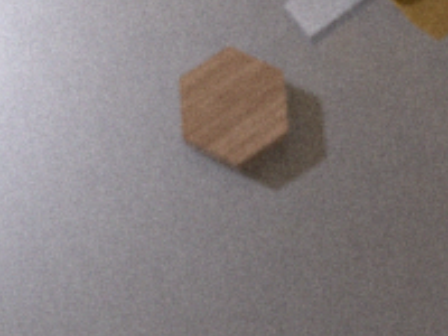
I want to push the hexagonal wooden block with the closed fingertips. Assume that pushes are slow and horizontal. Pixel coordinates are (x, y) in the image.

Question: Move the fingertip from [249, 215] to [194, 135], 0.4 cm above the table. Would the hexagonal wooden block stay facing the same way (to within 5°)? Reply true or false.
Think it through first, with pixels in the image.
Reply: In the image, it goes mostly up.
The center of mass is at [234, 108].
The push's line passes left of the center of mass.
Pushing up, left of the center of mass, turns it clockwise.
Answer: false
